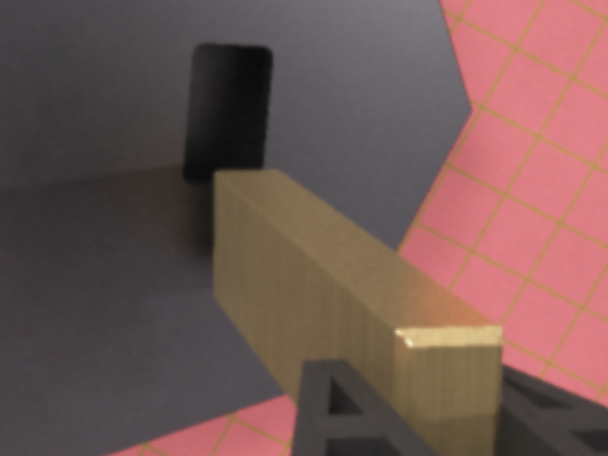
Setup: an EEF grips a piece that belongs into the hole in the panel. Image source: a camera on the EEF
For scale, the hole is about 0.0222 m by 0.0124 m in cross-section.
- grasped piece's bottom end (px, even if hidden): (244, 232)
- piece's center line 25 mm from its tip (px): (308, 295)
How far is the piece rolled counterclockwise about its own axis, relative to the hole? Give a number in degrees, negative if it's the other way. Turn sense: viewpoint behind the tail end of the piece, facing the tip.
4
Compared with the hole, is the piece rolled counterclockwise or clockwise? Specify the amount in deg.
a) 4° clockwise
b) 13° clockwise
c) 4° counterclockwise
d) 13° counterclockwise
c
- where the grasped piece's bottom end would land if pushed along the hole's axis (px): (232, 220)
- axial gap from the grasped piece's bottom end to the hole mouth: 0.0058 m
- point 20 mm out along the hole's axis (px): (272, 145)
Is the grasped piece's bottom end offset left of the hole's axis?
no
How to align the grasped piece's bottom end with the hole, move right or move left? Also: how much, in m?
0.0013 m left
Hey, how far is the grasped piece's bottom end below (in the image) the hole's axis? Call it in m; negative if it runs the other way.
0.0164
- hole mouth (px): (227, 116)
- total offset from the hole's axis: 0.0165 m
